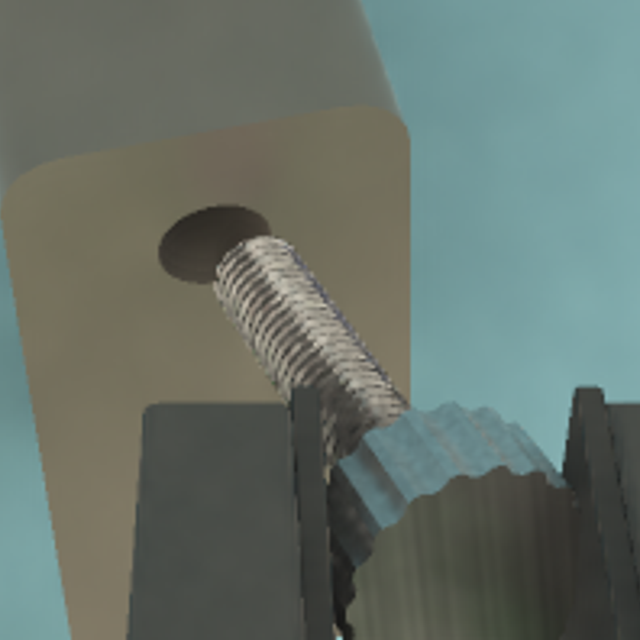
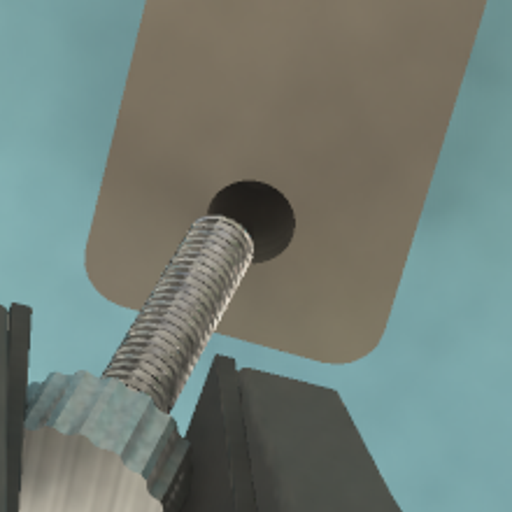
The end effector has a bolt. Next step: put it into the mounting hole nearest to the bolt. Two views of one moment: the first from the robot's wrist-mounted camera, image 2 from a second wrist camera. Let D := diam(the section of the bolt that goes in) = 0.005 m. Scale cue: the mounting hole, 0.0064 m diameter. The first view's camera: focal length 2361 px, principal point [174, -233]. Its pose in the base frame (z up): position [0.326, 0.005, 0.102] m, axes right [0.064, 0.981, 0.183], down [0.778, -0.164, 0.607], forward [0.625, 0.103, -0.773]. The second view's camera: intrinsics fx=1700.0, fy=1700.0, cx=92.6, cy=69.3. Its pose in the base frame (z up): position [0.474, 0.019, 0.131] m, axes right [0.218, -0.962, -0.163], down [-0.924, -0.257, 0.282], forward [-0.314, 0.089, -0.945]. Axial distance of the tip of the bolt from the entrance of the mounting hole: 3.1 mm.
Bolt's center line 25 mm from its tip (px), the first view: [455, 561]
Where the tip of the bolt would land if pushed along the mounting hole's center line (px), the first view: [243, 230]
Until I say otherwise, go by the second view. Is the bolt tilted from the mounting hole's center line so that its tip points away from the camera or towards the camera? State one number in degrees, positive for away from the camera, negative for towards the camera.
-17
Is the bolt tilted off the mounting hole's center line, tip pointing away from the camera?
No
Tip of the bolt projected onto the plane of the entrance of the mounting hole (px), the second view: [225, 225]
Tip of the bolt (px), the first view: [255, 274]
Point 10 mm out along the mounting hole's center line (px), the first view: [253, 393]
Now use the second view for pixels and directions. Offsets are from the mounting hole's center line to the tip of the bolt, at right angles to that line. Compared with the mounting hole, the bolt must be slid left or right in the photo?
Right
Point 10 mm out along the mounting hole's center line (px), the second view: [239, 278]
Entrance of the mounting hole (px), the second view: [250, 222]
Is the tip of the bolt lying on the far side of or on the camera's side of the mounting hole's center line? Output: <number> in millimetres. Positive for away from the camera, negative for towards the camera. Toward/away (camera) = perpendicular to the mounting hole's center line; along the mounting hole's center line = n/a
0.7
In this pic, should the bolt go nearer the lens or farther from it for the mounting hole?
Nearer
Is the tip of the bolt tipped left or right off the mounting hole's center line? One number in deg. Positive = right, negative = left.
11
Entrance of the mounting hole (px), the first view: [215, 245]
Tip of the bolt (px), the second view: [221, 242]
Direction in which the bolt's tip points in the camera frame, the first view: [-0.32, -0.31, 0.89]
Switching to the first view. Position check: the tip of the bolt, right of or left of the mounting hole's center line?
Right
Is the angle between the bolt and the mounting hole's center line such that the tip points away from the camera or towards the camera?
Away
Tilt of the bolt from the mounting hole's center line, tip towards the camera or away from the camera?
Away
